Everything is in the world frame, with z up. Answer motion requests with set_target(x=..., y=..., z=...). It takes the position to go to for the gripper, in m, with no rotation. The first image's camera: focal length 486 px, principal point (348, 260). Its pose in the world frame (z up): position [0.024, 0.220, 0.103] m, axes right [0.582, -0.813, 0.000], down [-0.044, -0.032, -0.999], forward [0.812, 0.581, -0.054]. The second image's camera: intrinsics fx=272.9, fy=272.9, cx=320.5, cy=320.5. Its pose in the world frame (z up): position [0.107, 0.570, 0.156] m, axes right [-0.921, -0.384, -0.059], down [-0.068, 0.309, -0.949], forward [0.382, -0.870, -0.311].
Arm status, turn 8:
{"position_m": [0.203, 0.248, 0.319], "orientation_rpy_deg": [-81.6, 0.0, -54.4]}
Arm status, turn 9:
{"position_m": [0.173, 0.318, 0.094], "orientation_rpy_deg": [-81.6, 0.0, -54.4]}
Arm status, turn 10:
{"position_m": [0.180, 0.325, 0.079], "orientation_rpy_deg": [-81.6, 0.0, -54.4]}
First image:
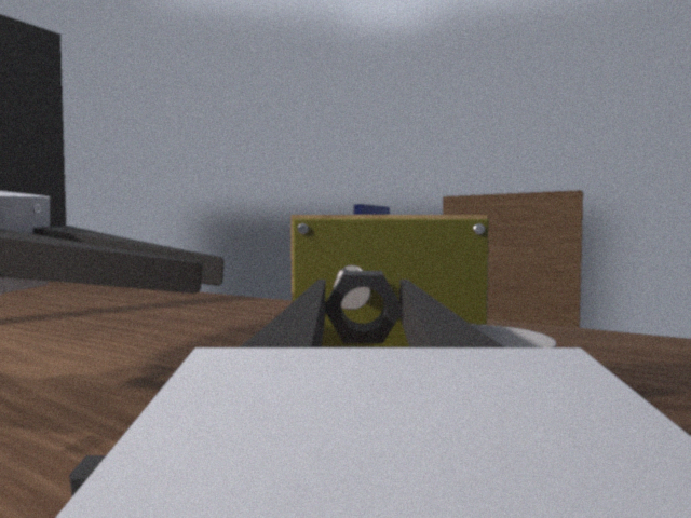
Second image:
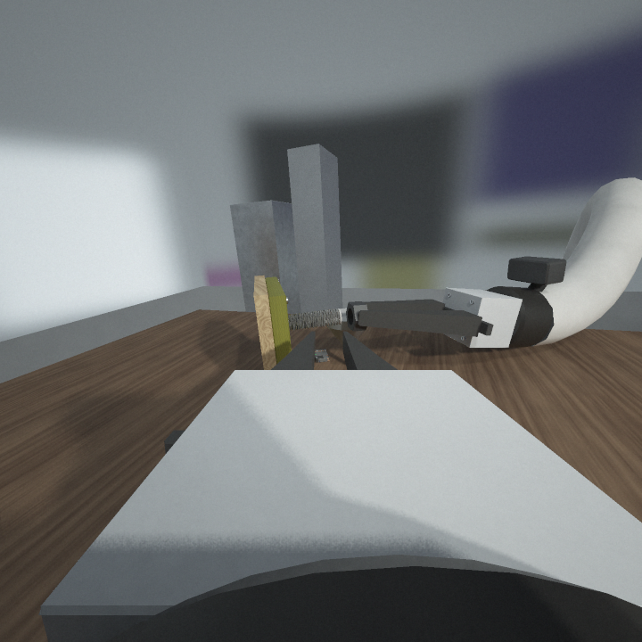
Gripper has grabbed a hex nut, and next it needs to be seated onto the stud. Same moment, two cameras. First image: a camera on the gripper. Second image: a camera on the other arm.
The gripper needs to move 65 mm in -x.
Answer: set_target(x=0.115, y=0.325, z=0.079)
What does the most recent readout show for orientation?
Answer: [-81.6, 0.0, -54.4]
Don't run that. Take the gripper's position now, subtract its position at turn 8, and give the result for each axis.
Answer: [-0.023, 0.077, -0.240]
